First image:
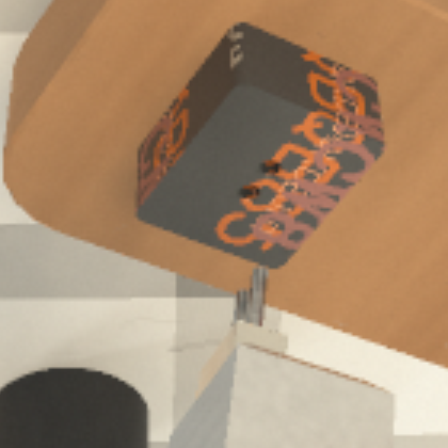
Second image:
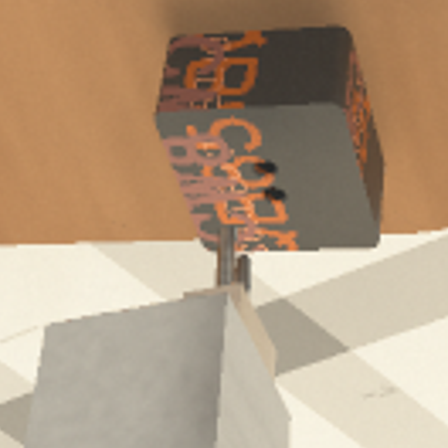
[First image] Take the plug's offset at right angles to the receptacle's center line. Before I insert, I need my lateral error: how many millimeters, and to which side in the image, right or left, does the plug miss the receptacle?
1.1 mm, left

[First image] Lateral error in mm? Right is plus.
-1.1 mm

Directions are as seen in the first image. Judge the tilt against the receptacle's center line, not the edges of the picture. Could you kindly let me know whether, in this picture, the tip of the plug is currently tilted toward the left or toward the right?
The tip is tilted toward the right.

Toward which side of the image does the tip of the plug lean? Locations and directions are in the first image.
Right

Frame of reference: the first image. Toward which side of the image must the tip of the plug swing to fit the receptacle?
Left

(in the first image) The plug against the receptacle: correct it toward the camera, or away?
toward the camera

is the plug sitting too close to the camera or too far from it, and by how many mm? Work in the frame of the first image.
too far from the camera, 3.5 mm

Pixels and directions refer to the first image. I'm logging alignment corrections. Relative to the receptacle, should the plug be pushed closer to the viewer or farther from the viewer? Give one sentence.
It should be pushed closer to the viewer.

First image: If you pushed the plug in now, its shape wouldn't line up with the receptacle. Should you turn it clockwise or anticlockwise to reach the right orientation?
Turn it clockwise.

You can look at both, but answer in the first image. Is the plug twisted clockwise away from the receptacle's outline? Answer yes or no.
No

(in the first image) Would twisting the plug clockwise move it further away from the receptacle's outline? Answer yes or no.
No
